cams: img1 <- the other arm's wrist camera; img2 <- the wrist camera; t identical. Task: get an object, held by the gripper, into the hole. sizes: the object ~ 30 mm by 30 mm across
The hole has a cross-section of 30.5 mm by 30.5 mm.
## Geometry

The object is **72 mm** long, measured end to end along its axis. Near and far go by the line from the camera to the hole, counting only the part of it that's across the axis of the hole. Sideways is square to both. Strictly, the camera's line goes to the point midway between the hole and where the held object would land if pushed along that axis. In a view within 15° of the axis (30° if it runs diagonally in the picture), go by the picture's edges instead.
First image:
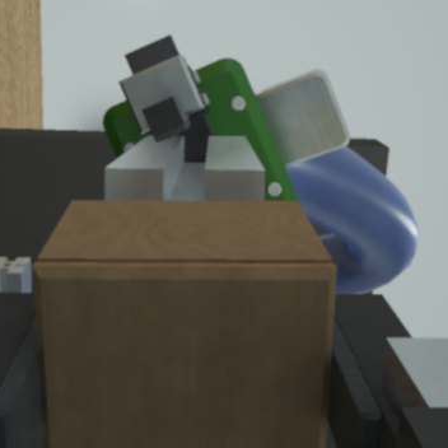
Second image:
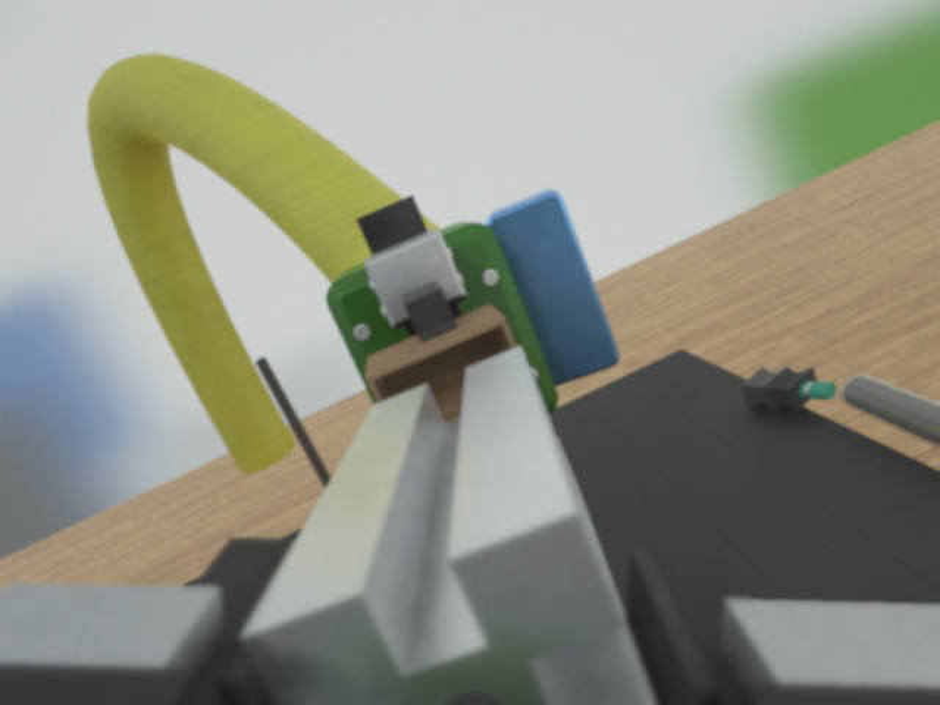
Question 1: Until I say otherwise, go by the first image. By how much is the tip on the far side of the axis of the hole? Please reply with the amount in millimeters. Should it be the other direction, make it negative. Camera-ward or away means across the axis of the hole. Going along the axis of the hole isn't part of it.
-0.1

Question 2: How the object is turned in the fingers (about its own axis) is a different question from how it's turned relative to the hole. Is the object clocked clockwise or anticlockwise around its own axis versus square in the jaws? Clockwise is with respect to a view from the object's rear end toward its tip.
Anticlockwise

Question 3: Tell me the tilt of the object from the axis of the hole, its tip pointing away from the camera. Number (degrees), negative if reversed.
-7.0

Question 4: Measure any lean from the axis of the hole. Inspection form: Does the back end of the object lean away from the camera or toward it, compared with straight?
The back end leans 7.0° away from the camera.

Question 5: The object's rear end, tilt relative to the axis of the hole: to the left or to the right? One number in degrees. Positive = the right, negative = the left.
+3.0

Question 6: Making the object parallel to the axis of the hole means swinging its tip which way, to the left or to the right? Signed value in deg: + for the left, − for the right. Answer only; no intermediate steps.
-3.0
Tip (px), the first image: (183, 247)
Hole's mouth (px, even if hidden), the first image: (184, 302)
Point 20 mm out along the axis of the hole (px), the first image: (184, 250)
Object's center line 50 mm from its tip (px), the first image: (193, 196)
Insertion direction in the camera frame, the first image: [-0.01, 0.22, -0.98]
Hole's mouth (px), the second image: (464, 414)
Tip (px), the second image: (477, 446)
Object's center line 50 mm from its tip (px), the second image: (475, 588)
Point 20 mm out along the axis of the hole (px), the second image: (475, 443)
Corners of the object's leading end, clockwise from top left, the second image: (373, 404), (521, 345), (578, 486), (435, 540)
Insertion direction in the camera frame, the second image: [-0.12, -0.20, 0.97]
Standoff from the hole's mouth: 21.1 mm
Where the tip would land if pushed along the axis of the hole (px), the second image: (464, 414)
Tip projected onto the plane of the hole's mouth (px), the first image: (183, 302)

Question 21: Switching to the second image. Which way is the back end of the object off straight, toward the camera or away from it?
Toward the camera, by 2.7°.

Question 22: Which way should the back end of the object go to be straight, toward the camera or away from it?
Away from the camera, by 2.7°.
